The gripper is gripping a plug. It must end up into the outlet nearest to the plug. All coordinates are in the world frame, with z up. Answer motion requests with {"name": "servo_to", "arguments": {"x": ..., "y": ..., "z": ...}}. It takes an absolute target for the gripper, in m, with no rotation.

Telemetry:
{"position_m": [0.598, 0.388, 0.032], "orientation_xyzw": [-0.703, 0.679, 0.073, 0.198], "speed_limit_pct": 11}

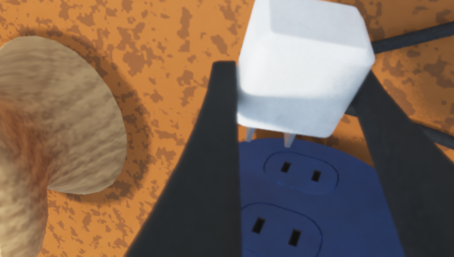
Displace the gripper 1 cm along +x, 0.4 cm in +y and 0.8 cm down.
{"name": "servo_to", "arguments": {"x": 0.608, "y": 0.392, "z": 0.024}}
